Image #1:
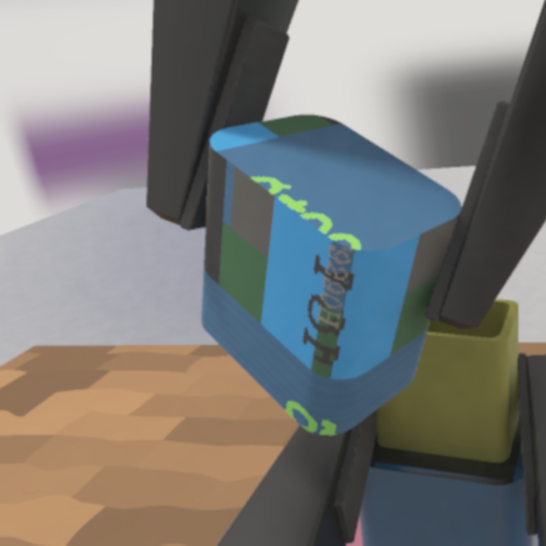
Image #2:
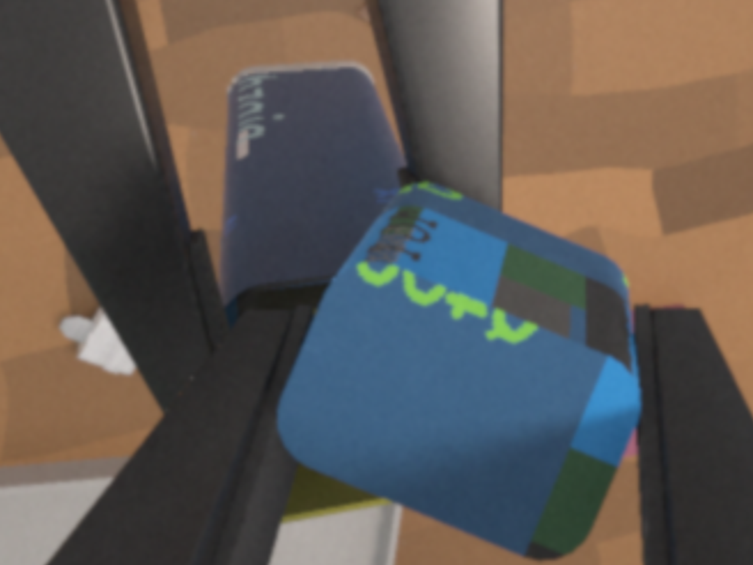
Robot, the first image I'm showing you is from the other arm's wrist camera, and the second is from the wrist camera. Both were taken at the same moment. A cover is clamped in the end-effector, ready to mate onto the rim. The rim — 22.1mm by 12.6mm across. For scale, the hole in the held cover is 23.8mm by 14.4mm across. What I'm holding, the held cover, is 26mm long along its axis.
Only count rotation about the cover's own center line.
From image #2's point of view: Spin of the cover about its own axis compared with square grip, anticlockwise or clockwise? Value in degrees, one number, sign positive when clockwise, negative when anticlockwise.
23
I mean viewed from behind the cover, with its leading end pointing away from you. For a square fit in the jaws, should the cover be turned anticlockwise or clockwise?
anticlockwise
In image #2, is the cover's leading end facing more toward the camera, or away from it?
away
